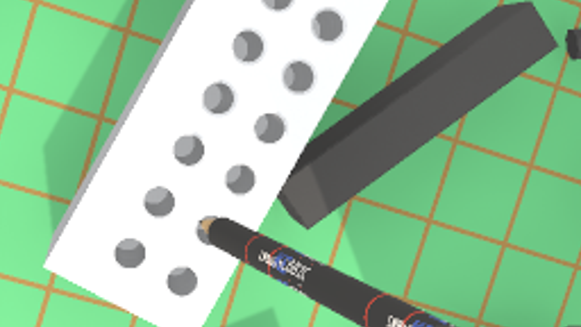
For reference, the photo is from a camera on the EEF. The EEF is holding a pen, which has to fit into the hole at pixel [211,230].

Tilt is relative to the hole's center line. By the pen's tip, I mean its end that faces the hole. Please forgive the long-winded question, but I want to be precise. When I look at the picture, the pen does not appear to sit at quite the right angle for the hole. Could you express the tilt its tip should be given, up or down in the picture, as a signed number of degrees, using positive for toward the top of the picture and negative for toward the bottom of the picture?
-4.4°
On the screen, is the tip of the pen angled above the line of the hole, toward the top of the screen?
Yes
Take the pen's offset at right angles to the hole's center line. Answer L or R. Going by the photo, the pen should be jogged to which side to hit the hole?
R
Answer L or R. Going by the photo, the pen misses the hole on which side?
L
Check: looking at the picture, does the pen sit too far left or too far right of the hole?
Too far left
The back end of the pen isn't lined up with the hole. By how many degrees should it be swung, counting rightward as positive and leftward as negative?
-16.5°
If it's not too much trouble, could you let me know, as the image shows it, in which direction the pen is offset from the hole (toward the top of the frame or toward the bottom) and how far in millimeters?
Toward the top of the frame, 6.6 mm
